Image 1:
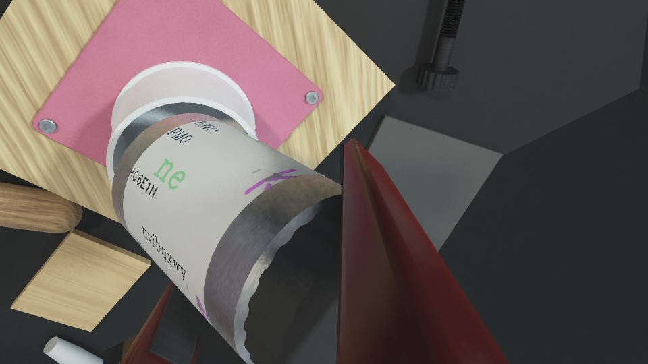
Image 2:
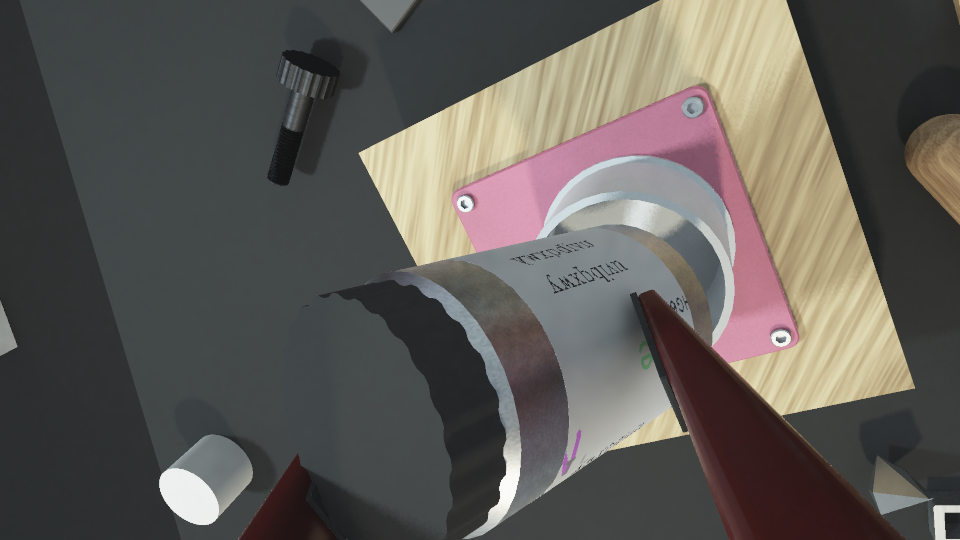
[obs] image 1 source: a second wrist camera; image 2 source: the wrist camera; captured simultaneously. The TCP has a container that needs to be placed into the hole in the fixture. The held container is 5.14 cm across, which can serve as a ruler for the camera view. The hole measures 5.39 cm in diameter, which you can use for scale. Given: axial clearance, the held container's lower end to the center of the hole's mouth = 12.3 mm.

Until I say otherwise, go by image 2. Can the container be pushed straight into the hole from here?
No. Swing the container's back end 27 degrees to the right and 4 degrees away from the viewer, pivoting on its leading end. Move the container 1.3 mm to the left and 2.4 mm toward the viewer. Then guide it straight in.
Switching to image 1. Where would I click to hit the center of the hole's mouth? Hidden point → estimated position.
[188, 166]
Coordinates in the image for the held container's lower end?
[183, 179]
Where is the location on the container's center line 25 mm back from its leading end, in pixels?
[219, 207]
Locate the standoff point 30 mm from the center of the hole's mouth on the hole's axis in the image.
[190, 211]
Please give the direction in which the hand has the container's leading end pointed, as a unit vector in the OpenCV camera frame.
[-0.69, -0.38, 0.62]
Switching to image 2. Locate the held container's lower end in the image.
[623, 318]
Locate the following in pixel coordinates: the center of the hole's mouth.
[624, 290]
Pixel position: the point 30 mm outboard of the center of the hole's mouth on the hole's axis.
[612, 340]
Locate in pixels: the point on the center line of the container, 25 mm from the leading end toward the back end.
[567, 341]
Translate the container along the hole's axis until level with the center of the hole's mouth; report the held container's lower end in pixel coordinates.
[627, 299]
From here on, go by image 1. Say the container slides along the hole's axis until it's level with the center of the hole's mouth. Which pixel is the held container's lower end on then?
[182, 162]
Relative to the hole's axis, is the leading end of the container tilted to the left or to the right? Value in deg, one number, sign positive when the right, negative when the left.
-27
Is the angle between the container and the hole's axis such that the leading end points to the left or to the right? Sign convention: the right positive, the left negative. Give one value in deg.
-27
